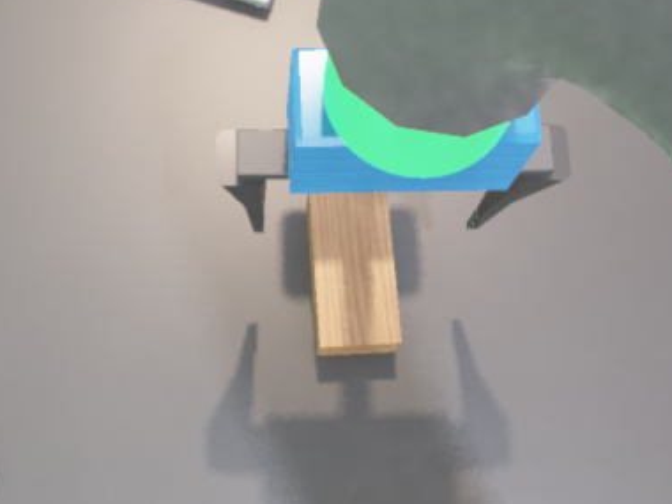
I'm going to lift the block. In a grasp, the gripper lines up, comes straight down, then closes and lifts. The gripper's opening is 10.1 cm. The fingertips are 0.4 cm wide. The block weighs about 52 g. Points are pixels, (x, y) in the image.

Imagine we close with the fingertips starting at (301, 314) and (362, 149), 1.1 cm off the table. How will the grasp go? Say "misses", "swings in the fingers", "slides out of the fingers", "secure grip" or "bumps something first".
slides out of the fingers
